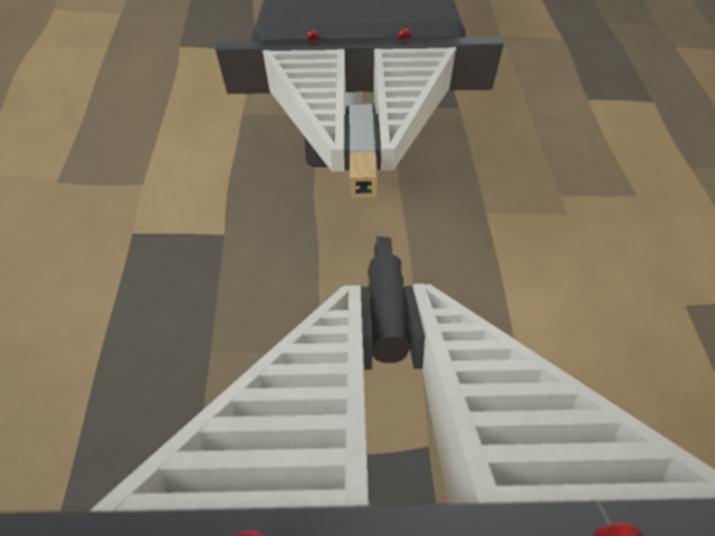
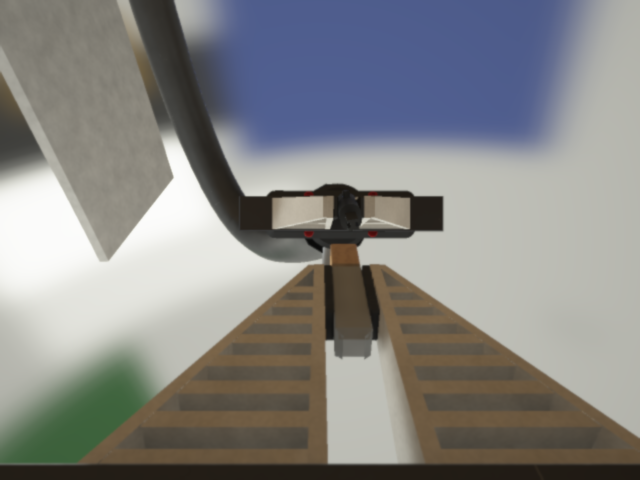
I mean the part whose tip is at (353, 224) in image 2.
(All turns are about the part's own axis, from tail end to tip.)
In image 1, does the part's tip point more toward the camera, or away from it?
Away

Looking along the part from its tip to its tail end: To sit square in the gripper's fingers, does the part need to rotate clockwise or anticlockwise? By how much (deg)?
Clockwise, 9.1 deg

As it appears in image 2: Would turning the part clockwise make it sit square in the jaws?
Yes

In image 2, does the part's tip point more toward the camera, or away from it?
Toward
